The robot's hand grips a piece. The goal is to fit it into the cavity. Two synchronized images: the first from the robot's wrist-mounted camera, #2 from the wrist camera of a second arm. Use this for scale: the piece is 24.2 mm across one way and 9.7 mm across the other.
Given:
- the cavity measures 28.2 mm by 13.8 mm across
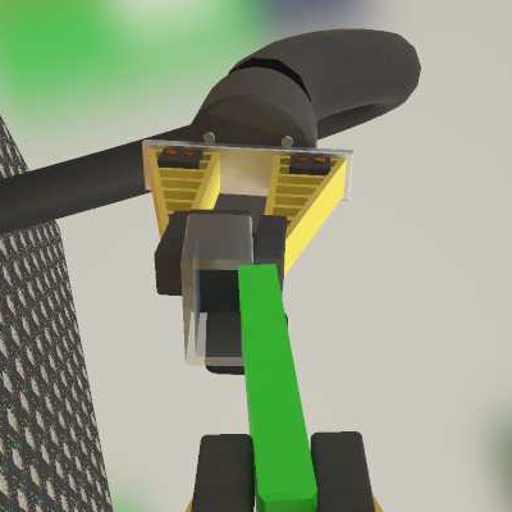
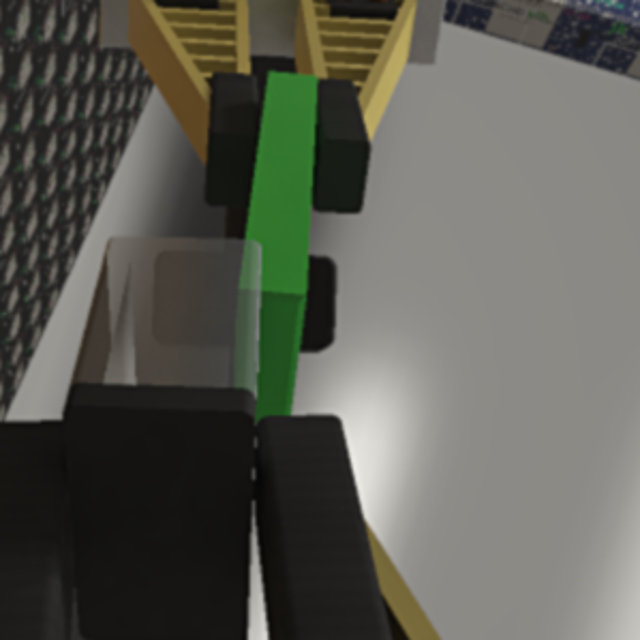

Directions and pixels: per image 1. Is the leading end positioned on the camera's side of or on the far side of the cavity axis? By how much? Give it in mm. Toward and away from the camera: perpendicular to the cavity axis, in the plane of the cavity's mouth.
Camera's side, 9.7 mm

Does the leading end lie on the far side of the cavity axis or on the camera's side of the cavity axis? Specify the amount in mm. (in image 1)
Camera's side, 9.7 mm

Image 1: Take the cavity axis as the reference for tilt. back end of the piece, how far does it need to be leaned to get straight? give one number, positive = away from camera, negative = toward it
-2°

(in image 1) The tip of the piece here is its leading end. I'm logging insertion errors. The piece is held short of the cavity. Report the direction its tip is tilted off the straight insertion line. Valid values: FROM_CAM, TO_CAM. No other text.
TO_CAM

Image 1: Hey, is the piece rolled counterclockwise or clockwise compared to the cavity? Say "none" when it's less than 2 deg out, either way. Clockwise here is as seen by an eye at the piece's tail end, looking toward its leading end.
Counterclockwise

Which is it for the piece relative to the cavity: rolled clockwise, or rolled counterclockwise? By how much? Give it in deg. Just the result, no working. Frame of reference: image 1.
Counterclockwise, 3 deg

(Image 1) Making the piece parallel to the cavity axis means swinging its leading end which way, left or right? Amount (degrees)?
Right, 2 deg

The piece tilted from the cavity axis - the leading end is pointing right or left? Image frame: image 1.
Left

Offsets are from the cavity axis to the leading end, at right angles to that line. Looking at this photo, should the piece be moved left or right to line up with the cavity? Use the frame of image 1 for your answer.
It should be moved left.

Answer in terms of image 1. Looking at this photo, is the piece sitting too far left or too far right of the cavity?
It's sitting too far right.
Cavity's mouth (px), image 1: (218, 315)
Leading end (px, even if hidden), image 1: (258, 304)
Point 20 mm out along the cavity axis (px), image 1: (216, 351)
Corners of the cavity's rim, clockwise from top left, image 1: (192, 269), (242, 270), (241, 357), (195, 356)
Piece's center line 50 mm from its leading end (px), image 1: (272, 420)
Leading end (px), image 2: (264, 363)
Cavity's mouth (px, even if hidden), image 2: (184, 350)
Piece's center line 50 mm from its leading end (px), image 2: (280, 207)
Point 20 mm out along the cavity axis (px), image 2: (193, 278)
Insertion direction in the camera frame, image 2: [-0.07, 0.56, -0.82]
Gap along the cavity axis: 12.1 mm
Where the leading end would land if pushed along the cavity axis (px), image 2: (263, 411)
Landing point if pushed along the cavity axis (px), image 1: (257, 284)

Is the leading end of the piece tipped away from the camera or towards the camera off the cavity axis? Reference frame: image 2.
Away

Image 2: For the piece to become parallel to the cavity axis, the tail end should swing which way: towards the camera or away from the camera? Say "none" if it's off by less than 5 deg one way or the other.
none
